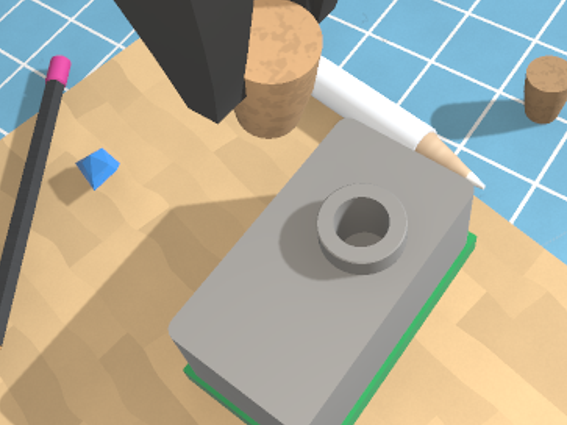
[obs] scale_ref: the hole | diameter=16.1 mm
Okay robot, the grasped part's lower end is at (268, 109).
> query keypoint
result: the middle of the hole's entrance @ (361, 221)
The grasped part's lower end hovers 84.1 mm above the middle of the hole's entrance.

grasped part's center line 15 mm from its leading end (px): (269, 64)
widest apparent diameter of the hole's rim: 57 px
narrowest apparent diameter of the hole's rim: 50 px
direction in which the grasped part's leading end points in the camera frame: [-0.03, 0.46, 0.89]
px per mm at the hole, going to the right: 3.5
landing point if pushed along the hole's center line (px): (311, 291)
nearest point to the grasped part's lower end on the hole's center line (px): (343, 19)
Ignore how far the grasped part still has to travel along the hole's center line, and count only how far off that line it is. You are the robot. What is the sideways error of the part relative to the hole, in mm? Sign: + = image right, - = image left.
-17 mm
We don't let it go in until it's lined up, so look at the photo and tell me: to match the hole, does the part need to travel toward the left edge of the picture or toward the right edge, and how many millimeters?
Toward the right edge, 17 mm
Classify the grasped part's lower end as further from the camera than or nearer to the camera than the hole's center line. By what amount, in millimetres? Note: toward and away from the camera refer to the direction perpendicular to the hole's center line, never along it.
19 mm nearer
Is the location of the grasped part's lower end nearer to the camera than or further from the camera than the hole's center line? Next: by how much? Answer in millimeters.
19 mm nearer
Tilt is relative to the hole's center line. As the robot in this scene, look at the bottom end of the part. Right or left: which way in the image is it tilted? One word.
left
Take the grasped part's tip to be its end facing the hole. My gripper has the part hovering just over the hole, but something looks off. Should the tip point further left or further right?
Further right.
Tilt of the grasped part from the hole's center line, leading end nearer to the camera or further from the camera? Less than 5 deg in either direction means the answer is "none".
further
